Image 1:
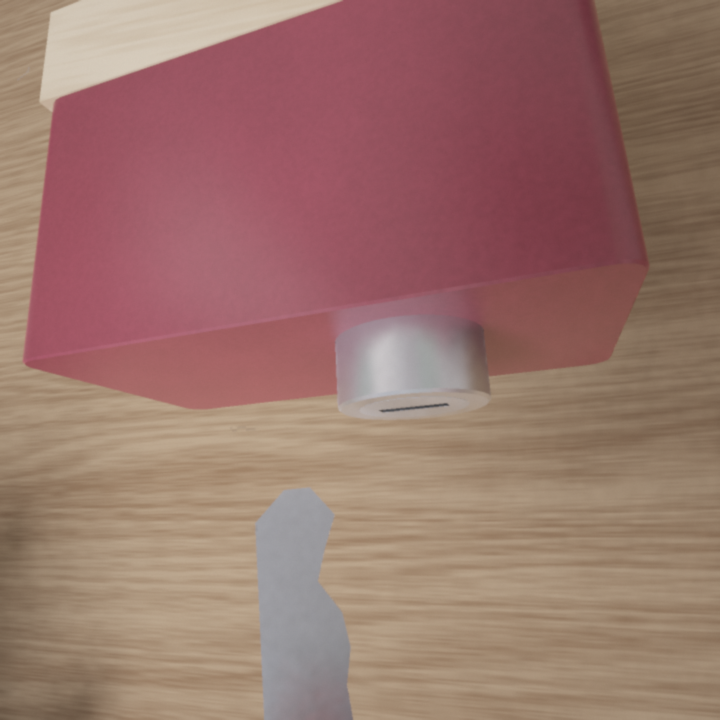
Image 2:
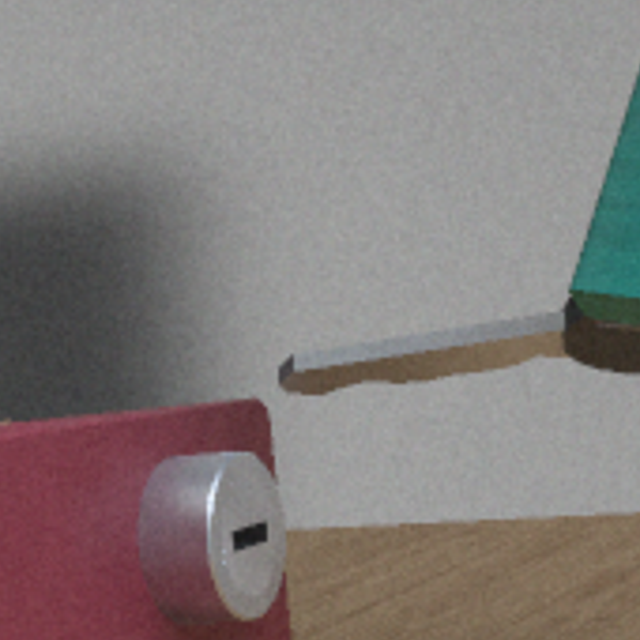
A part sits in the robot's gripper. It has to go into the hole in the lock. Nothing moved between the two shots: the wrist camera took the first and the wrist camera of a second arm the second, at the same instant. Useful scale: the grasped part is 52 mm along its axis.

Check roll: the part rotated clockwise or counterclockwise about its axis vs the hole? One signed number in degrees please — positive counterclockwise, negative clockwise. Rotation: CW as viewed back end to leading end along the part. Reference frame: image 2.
-21.6
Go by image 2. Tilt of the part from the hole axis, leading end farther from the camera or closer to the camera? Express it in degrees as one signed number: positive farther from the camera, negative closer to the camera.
-4.3
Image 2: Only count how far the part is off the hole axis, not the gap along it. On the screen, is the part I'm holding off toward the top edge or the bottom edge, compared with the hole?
top
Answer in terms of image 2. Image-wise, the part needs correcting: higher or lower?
Lower
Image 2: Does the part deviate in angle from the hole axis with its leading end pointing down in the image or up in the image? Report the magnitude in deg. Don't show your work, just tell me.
down, 2.6°
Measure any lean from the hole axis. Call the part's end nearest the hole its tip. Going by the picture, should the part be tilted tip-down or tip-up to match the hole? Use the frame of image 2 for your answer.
tip-up
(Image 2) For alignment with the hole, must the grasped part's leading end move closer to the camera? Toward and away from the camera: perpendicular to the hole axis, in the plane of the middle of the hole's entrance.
no
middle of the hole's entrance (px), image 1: [414, 407]
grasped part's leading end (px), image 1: [297, 489]
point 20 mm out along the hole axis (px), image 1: [425, 562]
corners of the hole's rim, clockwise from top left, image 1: [378, 409], [447, 402], [450, 405], [383, 412]
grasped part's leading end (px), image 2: [282, 380]
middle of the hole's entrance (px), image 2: [250, 536]
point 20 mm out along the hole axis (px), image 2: [405, 528]
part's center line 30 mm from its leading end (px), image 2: [556, 338]
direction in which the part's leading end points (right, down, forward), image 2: [-0.89, 0.06, 0.45]
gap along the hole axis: 10.8 mm
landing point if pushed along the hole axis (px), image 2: [197, 389]
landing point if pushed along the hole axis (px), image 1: [295, 390]
